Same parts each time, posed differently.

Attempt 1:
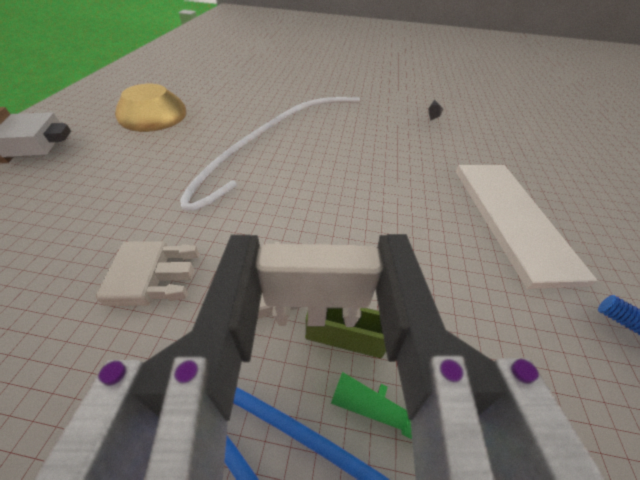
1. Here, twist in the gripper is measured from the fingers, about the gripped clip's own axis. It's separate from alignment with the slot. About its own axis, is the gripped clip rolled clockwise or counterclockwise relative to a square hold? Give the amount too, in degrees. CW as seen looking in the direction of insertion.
0°
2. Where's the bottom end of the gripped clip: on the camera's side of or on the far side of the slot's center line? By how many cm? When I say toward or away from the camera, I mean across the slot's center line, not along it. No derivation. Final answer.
Camera's side, 0.81 cm
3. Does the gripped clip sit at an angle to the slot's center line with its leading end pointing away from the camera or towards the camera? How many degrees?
0°
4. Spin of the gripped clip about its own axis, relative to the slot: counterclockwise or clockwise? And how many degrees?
Counterclockwise, 14°
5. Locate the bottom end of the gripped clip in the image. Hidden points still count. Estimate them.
(316, 317)

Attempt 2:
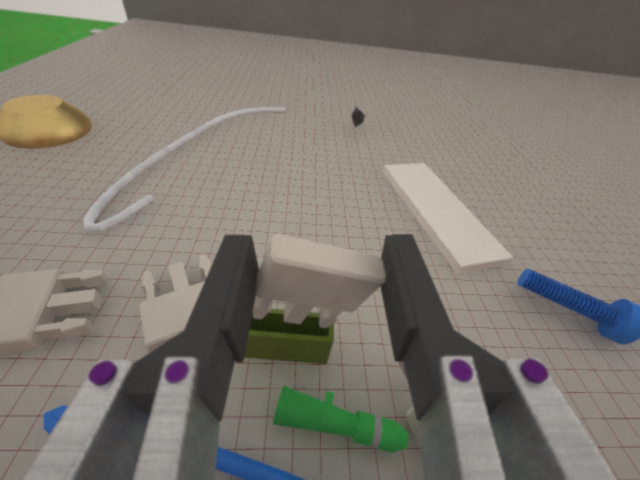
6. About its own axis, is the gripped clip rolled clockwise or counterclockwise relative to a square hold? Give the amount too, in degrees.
Counterclockwise, 1°
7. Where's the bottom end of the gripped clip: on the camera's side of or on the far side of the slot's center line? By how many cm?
Far side, 0.17 cm
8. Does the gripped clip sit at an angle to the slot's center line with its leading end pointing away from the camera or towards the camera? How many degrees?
Away, 5°
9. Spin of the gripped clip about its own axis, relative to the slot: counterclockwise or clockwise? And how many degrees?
Counterclockwise, 5°
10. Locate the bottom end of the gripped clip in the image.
(292, 314)

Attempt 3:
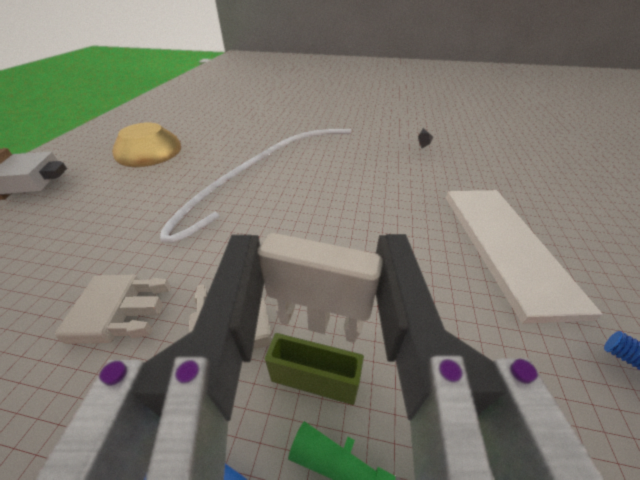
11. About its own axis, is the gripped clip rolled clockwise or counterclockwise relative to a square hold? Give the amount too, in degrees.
Clockwise, 17°
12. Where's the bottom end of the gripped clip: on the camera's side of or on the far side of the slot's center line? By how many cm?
Far side, 0.84 cm
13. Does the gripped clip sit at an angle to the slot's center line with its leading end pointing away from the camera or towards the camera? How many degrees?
0°
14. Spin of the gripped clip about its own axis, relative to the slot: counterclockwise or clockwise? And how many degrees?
Clockwise, 1°
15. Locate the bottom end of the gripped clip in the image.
(319, 324)

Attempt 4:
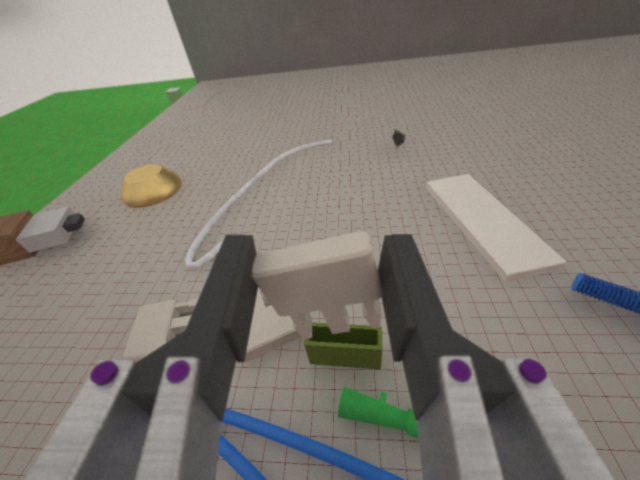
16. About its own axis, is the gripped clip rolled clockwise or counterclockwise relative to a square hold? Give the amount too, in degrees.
0°
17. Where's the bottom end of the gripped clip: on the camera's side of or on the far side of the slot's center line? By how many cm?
Camera's side, 1.36 cm
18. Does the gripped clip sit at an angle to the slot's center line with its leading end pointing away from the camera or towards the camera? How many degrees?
Towards, 1°
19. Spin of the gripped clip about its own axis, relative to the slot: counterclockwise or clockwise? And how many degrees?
Counterclockwise, 7°
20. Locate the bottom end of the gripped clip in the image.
(340, 324)

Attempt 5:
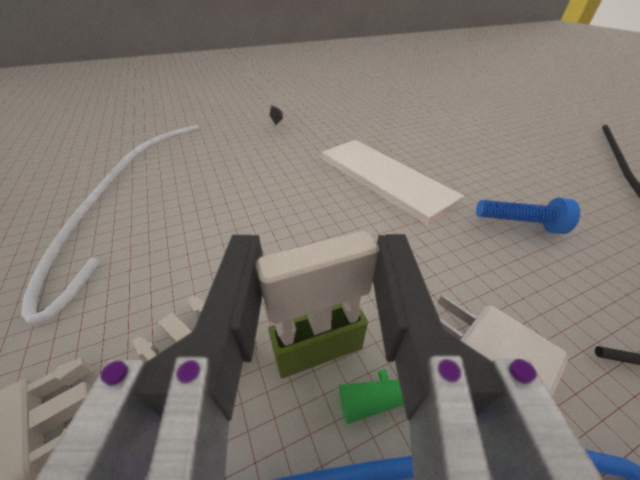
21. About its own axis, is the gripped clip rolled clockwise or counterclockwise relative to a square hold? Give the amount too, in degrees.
Counterclockwise, 20°
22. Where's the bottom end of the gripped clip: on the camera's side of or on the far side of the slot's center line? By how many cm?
Far side, 0.01 cm
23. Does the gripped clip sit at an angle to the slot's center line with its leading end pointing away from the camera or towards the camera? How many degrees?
0°
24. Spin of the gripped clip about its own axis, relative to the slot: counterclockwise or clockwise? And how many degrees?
0°
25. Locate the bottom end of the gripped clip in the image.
(319, 324)

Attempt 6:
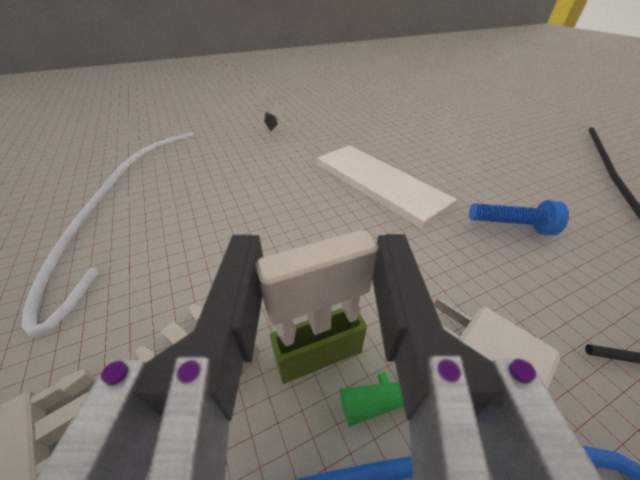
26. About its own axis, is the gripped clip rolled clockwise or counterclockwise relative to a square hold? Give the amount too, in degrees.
Counterclockwise, 22°
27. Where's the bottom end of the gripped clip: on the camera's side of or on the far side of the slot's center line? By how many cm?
Far side, 0.01 cm
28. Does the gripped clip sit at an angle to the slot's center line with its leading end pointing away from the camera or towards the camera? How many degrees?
0°
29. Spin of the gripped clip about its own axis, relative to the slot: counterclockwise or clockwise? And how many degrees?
0°
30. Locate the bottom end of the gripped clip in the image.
(319, 324)

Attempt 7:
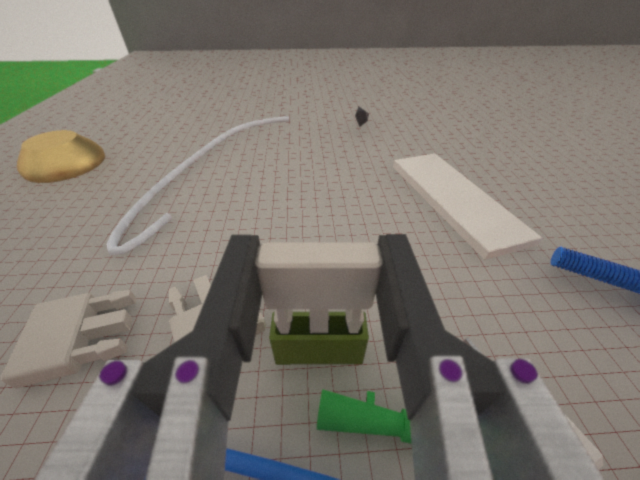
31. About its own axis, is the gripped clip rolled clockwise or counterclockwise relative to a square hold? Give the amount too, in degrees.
0°
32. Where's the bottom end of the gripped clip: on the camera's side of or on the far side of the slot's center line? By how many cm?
0.00 cm
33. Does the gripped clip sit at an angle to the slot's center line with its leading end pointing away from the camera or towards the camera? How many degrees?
0°
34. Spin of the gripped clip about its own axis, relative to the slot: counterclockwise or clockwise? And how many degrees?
0°
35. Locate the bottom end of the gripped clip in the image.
(319, 324)

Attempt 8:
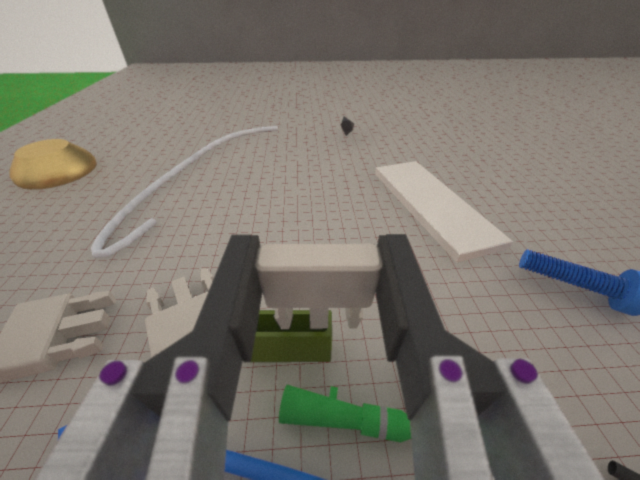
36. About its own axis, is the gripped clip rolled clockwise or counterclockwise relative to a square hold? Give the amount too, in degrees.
0°
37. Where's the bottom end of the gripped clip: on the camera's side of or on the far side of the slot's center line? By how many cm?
Camera's side, 0.25 cm
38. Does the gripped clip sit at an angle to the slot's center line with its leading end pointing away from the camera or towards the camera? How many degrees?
Away, 6°
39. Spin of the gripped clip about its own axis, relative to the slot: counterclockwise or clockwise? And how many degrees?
0°
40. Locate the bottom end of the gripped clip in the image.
(319, 319)
